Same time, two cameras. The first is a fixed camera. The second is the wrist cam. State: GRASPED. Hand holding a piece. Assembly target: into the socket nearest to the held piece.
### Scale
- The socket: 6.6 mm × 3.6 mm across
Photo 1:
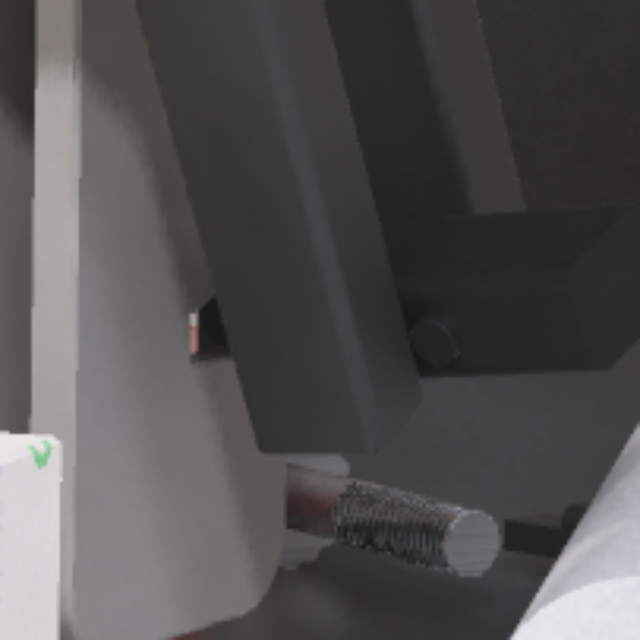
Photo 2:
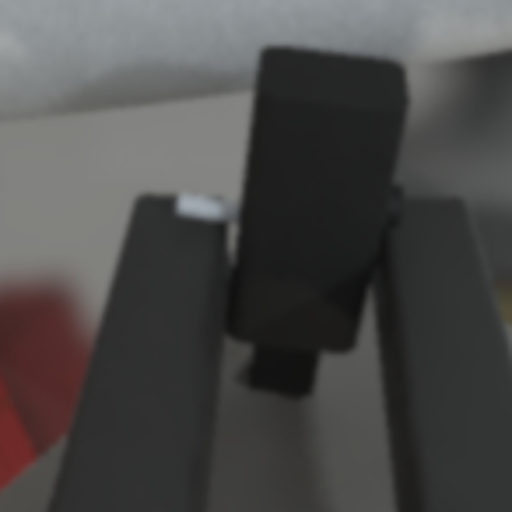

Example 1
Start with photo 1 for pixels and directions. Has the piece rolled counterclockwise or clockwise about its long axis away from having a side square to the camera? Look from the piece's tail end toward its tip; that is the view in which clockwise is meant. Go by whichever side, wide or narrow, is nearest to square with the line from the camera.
Counterclockwise

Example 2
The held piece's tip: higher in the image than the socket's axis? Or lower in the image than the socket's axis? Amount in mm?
Higher, 1.9 mm

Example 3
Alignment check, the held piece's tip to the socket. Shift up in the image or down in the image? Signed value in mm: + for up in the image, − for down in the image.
-1.9

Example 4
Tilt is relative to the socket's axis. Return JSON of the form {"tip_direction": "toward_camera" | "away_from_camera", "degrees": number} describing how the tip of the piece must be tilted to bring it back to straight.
{"tip_direction": "toward_camera", "degrees": 9}

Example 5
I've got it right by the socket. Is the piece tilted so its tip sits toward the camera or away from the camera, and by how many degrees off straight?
Tip away from the camera, 9°

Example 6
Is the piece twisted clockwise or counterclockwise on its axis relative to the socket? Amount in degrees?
Counterclockwise, 23°

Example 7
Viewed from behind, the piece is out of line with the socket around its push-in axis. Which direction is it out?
Counterclockwise

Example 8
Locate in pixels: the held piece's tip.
(224,309)

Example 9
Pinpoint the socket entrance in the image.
(215,335)

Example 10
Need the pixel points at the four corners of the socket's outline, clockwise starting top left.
(193,314), (238,305), (236,355), (192,365)

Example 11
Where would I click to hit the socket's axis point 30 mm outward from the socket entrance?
(608,367)

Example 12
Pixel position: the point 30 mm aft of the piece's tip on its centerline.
(588,288)

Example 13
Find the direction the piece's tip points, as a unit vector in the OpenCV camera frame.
[-0.73, -0.01, 0.68]

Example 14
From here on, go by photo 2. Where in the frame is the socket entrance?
(272,379)

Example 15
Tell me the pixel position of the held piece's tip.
(280,383)

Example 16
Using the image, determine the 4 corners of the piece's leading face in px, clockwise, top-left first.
(249,368), (312,375), (312,397), (247,390)

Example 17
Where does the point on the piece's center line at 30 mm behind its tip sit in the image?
(328,106)

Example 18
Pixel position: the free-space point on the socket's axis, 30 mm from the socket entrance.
(286,81)

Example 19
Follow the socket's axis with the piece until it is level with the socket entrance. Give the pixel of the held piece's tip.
(279,396)

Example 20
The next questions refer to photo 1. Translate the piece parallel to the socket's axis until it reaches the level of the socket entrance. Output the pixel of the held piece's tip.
(204,307)
